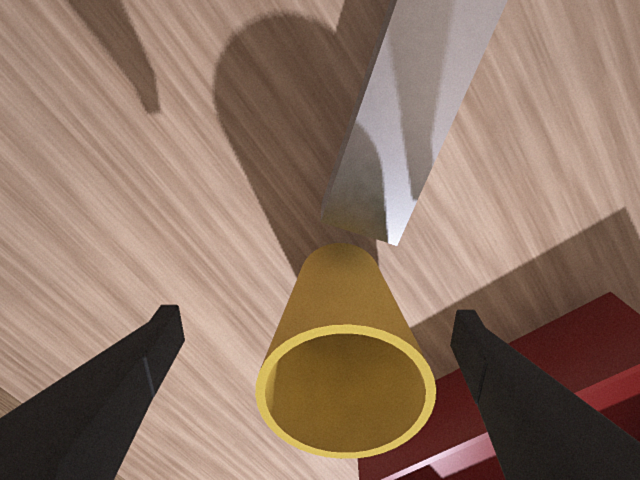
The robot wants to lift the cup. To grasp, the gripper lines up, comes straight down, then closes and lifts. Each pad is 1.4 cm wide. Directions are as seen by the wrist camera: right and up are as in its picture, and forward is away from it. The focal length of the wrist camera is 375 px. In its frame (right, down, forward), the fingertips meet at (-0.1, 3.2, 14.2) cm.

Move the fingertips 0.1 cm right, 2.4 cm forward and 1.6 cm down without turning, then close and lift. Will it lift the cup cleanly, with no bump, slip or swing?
Yes
